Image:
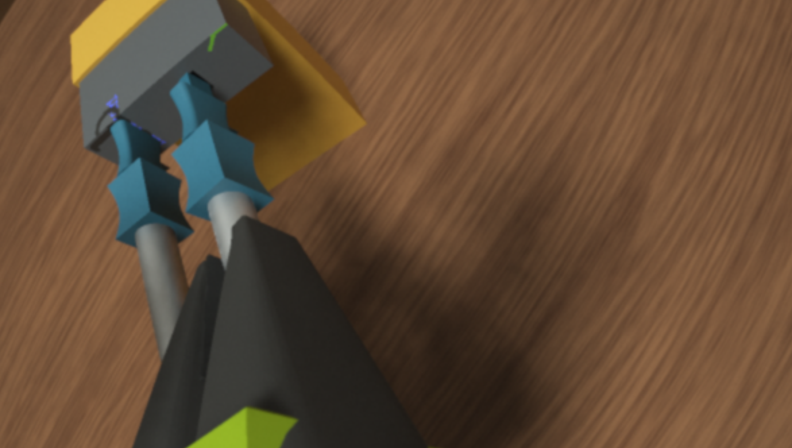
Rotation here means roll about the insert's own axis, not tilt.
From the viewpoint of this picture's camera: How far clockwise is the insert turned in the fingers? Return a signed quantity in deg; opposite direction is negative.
12
